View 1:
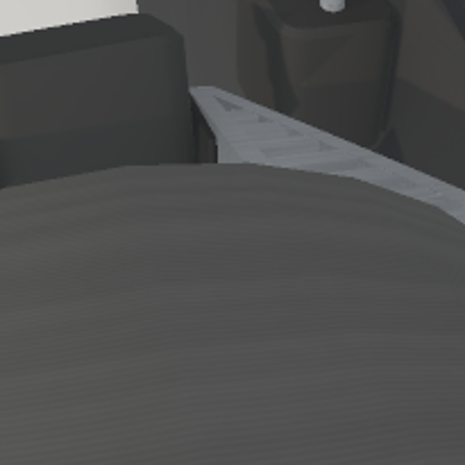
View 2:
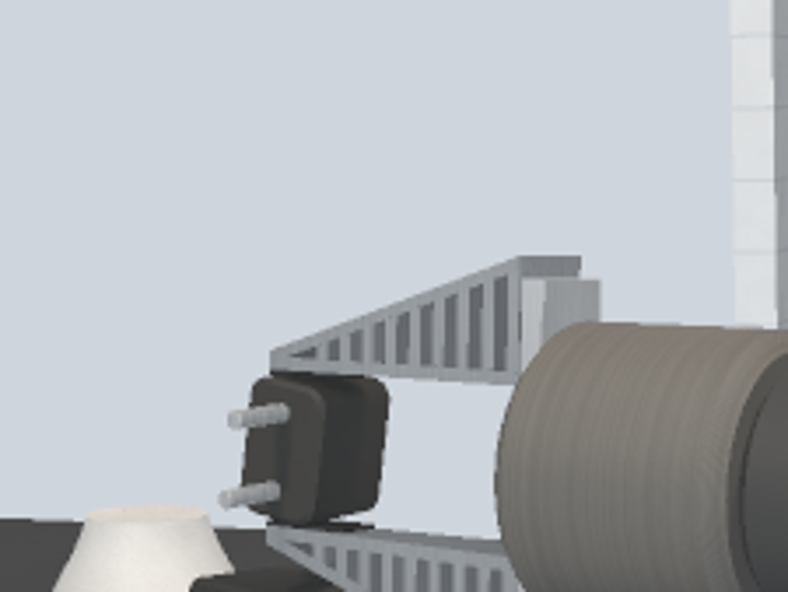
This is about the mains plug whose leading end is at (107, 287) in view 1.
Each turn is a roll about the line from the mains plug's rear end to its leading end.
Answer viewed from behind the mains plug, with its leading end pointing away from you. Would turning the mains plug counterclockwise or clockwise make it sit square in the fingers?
Clockwise
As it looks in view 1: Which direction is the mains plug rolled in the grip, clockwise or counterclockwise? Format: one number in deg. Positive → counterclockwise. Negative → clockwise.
9
